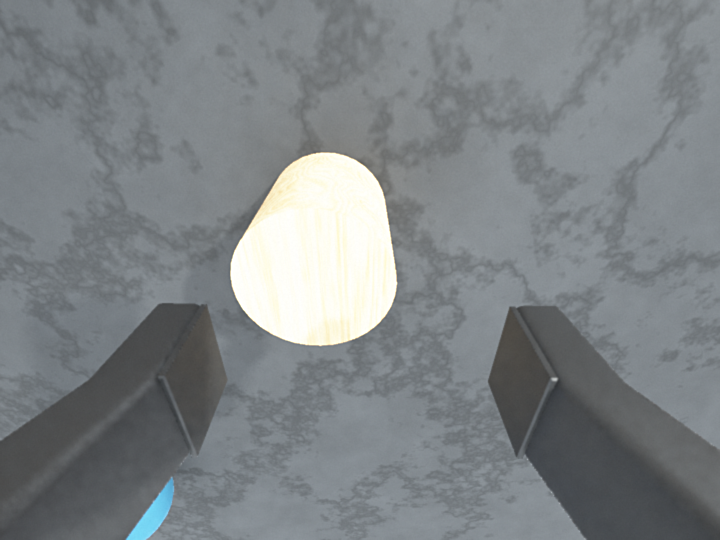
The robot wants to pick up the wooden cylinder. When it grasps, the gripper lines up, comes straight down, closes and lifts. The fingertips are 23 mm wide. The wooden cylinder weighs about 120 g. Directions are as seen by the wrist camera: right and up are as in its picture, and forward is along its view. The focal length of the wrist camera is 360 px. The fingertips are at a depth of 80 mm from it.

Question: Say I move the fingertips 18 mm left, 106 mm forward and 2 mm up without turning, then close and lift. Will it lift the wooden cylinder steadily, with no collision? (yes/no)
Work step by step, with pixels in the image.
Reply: Open fingertips: (264, 298) and (384, 299)
Their height above the table: 31 mm
Way in: clear.
The fingers overlap it by 39 mm from their tips.
They only catch its edge, so the first finger pushes it aside.
Answer: no

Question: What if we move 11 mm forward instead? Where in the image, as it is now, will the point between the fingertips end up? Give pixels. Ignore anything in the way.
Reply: (358, 335)

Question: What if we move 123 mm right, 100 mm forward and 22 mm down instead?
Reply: (603, 346)

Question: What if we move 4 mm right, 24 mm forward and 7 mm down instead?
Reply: (370, 353)

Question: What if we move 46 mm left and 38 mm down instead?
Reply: (152, 518)
